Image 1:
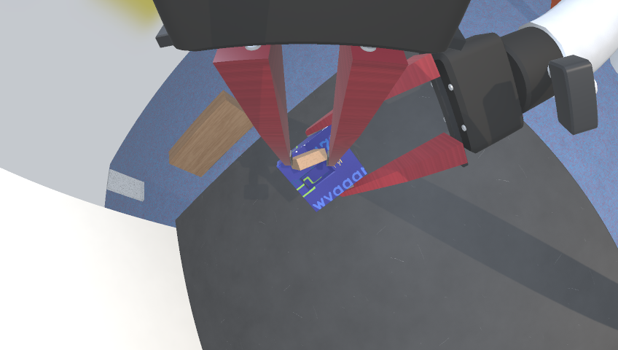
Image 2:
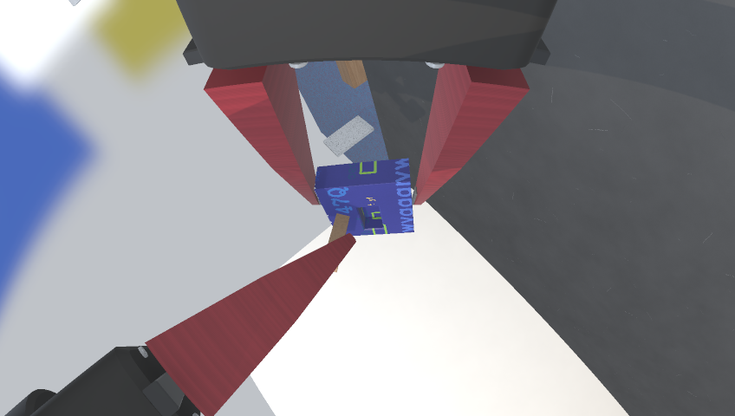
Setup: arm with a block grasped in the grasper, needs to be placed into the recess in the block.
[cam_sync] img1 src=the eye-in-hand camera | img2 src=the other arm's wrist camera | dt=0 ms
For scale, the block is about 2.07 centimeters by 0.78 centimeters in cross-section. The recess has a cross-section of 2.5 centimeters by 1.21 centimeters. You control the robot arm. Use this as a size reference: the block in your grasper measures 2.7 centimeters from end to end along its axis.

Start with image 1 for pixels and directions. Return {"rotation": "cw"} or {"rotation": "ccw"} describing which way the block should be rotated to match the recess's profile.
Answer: {"rotation": "ccw"}
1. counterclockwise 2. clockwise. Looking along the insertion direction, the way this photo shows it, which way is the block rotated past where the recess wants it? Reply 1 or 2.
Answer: 2
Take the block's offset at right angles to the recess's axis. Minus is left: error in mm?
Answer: -6.8 mm
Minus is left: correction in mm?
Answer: 6.8 mm
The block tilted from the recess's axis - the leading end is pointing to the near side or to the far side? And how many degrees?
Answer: Far side, 9°
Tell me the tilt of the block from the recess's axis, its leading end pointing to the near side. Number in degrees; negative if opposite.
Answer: -9
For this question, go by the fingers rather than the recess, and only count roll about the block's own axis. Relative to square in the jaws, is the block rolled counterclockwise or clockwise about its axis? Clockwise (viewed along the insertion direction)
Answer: Counterclockwise
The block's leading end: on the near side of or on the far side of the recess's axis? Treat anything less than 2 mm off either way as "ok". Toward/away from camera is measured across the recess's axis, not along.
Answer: Near side
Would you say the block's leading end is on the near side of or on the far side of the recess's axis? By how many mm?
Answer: Near side, 17.2 mm
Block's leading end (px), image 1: (302, 158)
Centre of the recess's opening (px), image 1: (317, 175)
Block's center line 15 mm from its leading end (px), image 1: (308, 159)
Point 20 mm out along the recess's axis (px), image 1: (320, 183)
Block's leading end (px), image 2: (340, 226)
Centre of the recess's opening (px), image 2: (371, 218)
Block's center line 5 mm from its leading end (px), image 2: (339, 232)
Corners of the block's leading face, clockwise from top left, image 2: (336, 212), (349, 216), (344, 239), (332, 236)
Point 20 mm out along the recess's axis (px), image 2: (370, 249)
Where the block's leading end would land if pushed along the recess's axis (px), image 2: (341, 220)
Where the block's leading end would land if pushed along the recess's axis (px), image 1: (302, 157)
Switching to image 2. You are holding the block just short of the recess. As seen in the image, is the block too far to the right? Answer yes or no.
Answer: No
